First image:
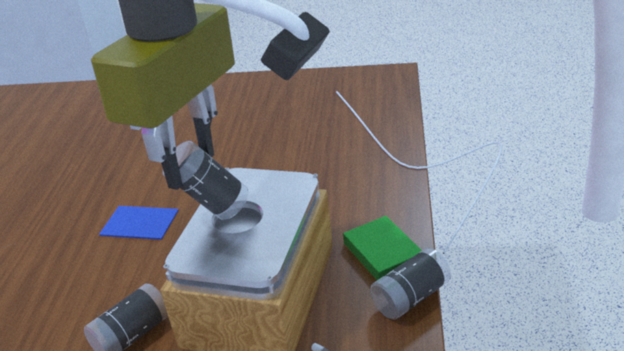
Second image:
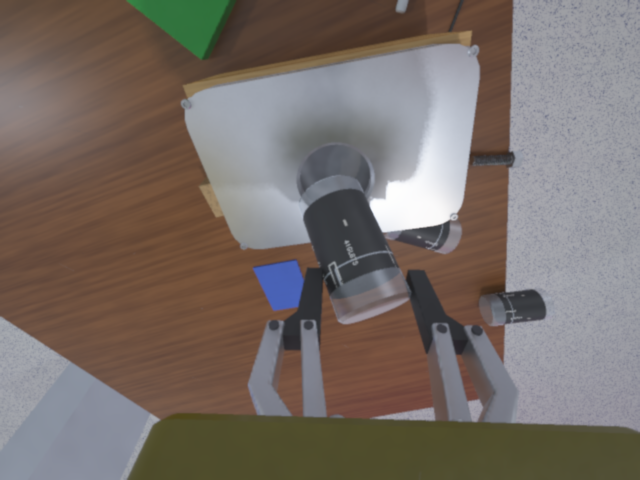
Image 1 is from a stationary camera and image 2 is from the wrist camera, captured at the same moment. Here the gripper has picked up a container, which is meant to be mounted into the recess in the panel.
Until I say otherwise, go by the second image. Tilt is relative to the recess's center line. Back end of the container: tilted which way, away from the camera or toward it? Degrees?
Away from the camera, 31.3°

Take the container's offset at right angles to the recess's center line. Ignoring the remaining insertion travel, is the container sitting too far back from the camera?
Yes.

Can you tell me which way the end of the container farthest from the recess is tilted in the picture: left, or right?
Right

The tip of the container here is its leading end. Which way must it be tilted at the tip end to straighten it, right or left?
right

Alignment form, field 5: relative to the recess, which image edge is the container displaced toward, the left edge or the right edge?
Left edge

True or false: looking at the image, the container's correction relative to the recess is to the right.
True

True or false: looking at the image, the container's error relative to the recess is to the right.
False
